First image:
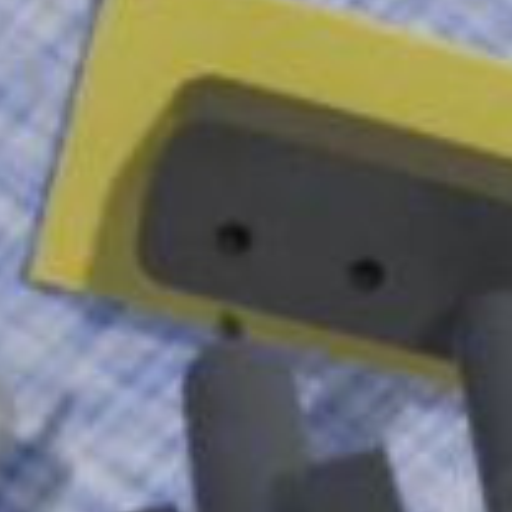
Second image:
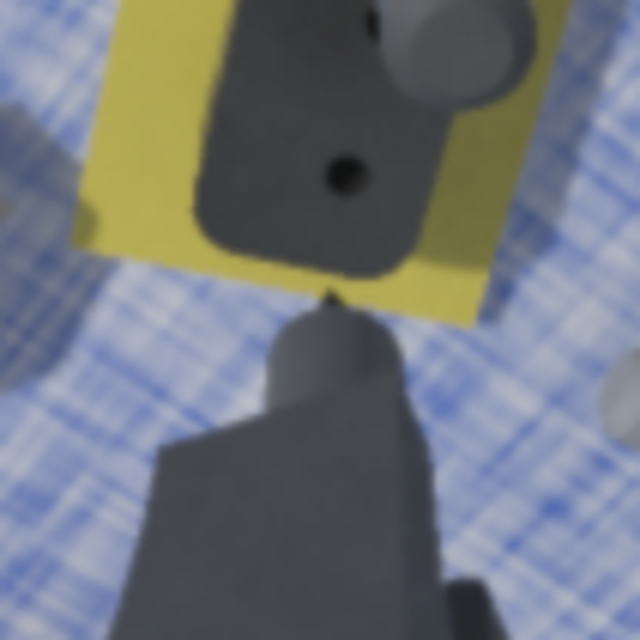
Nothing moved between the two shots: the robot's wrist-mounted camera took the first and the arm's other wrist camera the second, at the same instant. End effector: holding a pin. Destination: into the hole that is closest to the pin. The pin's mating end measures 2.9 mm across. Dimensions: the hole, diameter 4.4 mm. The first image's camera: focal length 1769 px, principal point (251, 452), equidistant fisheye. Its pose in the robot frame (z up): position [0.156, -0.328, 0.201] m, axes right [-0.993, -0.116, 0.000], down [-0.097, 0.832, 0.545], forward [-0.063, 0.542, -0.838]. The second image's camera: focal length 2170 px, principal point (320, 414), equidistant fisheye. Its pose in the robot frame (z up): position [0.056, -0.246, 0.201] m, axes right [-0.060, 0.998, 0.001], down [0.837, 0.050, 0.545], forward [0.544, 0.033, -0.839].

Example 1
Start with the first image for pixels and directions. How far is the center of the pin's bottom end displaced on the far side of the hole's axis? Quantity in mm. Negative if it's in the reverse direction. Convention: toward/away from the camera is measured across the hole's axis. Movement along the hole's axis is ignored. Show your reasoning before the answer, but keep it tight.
The first image: leading end at (225, 310), hole at (233, 239)
The second image: leading end at (331, 289), hole at (347, 176)
Let g be the gap along the axis, d the offset away from the first image's camera, and s the offset to the right in the first image
s ≈ -0.6 mm
In the first image it looks 7.4 mm out along the axis: 0.44 g + 0.9 d = 7.4
In the second image it looks -1.7 mm across the axis (right is positive): 1.0 d = -1.7
Solving: g = 20.3 mm, d = -1.7 mm
Answer: -1.7
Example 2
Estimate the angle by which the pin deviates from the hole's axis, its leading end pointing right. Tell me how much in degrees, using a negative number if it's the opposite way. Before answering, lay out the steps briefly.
Leading end at (225, 310)
30 mm back along its center line: (252, 474)
If it were straight, that would be at (221, 469)
The difference has a component of 31.0 px right
At about 11.1 px/mm, that's 31.0 / 11.1 = 2.8 mm
Its back end leans asin(2.8 / 30) = 5° that way, so its leading end points left
Answer: -5
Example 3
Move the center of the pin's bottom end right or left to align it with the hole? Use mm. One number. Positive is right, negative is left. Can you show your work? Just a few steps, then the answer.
Leading end at (225, 310), hole at (233, 239)
Gap along the axis ≈ 20.1 mm
Pushed straight in, it lands at (227, 226)
Its miss has a component of 5.6 px left
Scale that way ≈ 8.73 px/mm
Offset = 5.6 / 8.73 = 0.6 mm
Answer: +0.6
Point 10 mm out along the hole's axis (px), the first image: (232, 280)
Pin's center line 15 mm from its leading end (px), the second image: (334, 367)
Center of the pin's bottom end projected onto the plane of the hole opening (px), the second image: (329, 182)
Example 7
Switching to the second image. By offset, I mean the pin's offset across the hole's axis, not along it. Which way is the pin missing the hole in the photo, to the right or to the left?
It's missing it to the left.
